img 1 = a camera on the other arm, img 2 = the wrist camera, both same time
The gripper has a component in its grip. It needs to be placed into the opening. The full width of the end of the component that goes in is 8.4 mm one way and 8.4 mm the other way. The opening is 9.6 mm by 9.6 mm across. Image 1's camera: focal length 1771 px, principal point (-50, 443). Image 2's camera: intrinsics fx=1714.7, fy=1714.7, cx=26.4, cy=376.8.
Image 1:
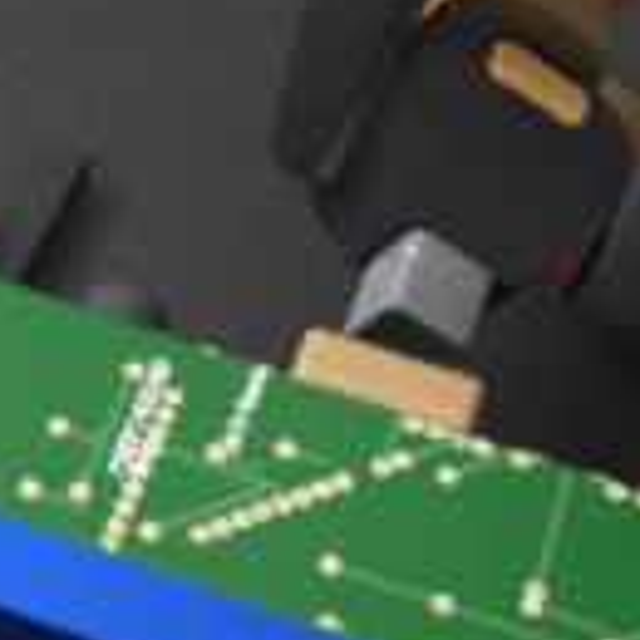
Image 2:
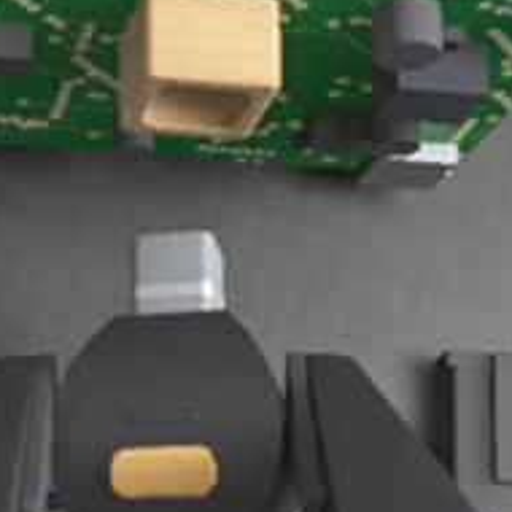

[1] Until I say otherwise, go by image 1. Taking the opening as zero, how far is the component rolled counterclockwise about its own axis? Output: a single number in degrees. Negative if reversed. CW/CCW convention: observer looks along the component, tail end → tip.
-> 24
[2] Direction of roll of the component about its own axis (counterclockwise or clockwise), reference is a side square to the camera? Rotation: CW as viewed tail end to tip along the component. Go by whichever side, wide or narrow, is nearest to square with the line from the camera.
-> counterclockwise
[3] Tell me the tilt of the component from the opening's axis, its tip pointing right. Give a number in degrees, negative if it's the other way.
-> 0
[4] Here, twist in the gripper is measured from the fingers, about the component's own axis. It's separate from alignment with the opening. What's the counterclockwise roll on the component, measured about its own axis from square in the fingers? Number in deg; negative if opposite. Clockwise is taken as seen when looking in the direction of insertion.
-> 11
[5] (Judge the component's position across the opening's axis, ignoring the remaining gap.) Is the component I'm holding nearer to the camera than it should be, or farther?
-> It's farther than it should be.
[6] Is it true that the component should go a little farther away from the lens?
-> No
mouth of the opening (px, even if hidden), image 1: (381, 401)
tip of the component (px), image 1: (403, 347)
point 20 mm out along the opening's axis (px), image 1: (446, 215)
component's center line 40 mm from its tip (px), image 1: (514, 30)
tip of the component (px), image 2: (177, 247)
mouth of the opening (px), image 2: (197, 109)
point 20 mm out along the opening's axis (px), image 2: (199, 297)
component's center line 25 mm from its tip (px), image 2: (178, 483)
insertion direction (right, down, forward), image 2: [0.02, -0.96, 0.28]
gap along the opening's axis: 12 mm
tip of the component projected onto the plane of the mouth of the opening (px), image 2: (176, 141)
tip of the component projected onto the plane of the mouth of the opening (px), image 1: (364, 458)
